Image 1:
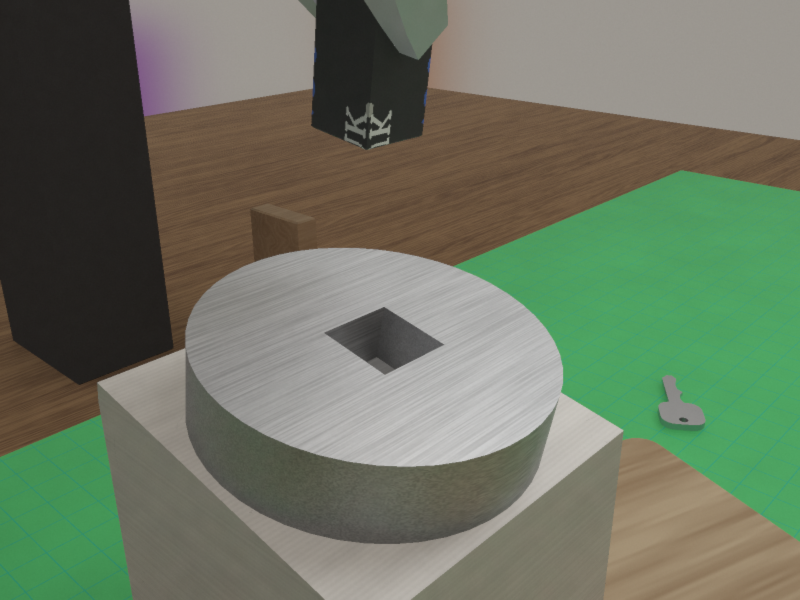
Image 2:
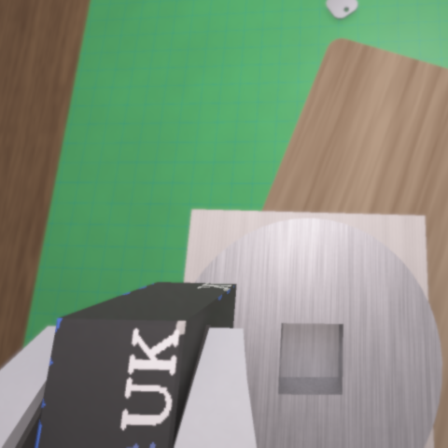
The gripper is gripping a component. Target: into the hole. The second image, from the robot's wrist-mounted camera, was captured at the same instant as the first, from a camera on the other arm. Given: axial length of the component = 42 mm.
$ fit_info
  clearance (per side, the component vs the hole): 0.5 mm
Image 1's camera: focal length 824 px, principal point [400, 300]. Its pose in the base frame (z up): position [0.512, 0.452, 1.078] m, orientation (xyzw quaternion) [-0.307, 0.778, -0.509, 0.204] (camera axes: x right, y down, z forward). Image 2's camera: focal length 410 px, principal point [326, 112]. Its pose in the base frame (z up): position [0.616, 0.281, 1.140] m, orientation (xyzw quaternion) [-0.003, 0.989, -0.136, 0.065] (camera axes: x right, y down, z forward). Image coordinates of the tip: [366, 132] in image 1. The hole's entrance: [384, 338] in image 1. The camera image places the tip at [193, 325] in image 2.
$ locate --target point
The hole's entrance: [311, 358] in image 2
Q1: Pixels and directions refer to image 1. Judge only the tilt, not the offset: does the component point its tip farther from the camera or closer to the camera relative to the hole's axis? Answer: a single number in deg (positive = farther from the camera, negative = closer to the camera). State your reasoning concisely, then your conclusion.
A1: Tip at [366, 132]
20 mm back along its center line: [372, 52]
If it were straight, that would be at [376, 53]
The difference has a component of 0.6 px farther from the camera
At about 1.08 px/mm, that's 0.6 / 1.08 = 0.6 mm
Its back end leans asin(0.6 / 20) = 2° that way, so its tip points closer to the camera
=> -2
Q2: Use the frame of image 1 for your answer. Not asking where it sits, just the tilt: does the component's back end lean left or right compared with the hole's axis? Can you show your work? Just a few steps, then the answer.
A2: Tip at [366, 132]
20 mm back along its center line: [372, 52]
If it were straight, that would be at [376, 53]
The difference has a component of 3.3 px left
At about 4.14 px/mm, that's 3.3 / 4.14 = 0.8 mm
Its back end leans asin(0.8 / 20) = 2° that way, so its tip points right
=> Left
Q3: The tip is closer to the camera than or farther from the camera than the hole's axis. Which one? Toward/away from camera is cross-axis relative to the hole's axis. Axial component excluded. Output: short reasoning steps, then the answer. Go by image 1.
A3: Image 1: tip at [366, 132], hole at [384, 338]
Image 2: tip at [193, 325], hole at [311, 358]
Let g be the gap along the axis, d the offset away from image 1's camera, and s the offset to the right in image 1
s ≈ -11.1 mm
In image 1 it looks 51.2 mm out along the axis: 0.83 g + 0.55 d + 0.02 s = 51.2
In image 2 it looks -10.2 mm out along the axis: 0.27 g - 0.79 d - 0.55 s = -10.2
Solving: g = 39.4 mm, d = 34.1 mm
=> Farther
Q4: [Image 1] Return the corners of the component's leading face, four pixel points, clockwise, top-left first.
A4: [313, 127], [367, 116], [419, 136], [366, 150]
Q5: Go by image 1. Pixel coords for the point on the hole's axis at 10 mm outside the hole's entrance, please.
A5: [389, 304]
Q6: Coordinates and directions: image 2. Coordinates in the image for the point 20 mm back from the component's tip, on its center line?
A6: [163, 350]
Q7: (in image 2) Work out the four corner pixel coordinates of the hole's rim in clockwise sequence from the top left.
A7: [281, 323], [343, 323], [342, 394], [277, 394]
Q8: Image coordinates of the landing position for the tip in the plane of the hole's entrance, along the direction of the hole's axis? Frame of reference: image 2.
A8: [222, 298]
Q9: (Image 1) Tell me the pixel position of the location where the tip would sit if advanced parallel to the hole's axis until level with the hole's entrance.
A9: [351, 266]
